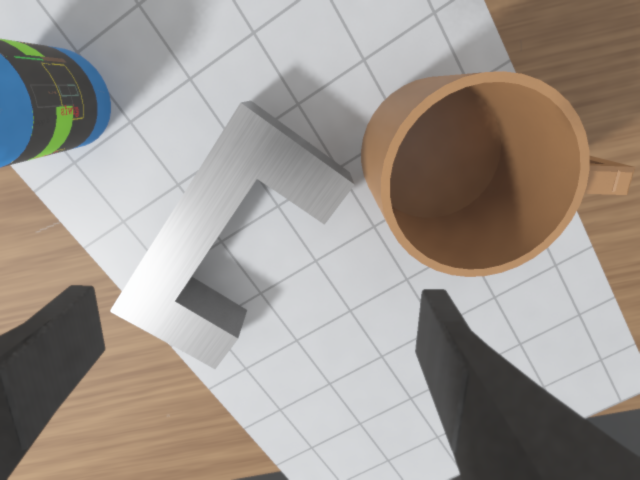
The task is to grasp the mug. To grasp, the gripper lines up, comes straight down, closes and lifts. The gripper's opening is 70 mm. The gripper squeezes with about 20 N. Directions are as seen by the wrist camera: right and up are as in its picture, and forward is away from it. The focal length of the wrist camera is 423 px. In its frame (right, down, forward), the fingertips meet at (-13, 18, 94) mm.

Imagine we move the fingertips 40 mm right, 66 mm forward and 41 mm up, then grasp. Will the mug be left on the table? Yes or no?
Yes

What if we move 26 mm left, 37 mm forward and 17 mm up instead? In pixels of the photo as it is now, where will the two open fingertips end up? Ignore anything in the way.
(79, 241) and (306, 244)
